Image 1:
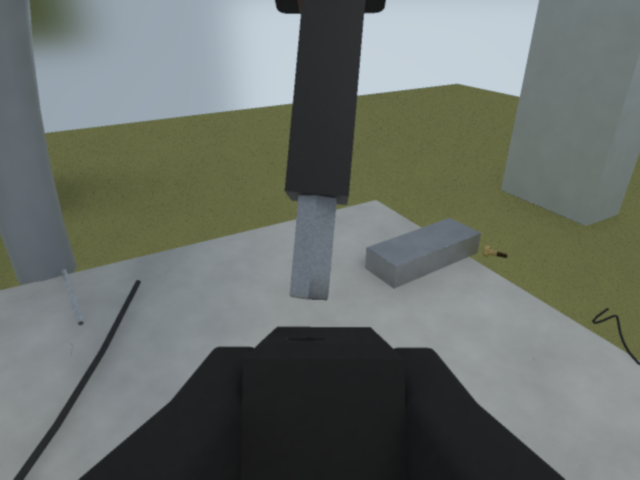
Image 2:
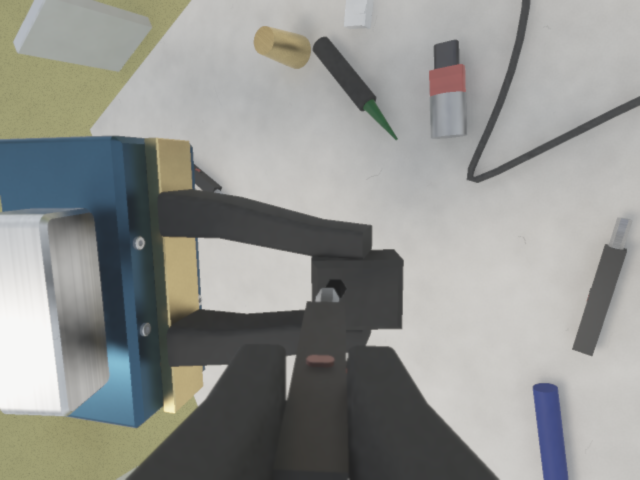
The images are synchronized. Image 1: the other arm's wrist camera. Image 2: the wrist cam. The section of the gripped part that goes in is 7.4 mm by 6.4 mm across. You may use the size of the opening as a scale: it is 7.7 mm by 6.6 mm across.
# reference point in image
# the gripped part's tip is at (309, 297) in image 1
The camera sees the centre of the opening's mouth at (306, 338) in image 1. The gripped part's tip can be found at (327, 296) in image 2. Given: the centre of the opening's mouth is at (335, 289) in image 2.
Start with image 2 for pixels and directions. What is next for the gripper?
Tilt the gripped part's rear end 3 deg to the right and 5 deg nearer to the camera, pivoting on its tip. Move the gripped part 3.0 mm to the right. Then guide it straight in.
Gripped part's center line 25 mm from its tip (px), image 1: (322, 153)
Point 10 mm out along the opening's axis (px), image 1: (306, 281)
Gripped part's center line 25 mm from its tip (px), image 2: (324, 330)
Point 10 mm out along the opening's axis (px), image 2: (336, 297)
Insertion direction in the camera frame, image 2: [0.00, -0.16, 0.99]
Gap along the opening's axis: 7.1 mm
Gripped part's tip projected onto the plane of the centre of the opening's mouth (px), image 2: (327, 290)
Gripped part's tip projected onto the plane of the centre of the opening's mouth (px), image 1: (308, 340)
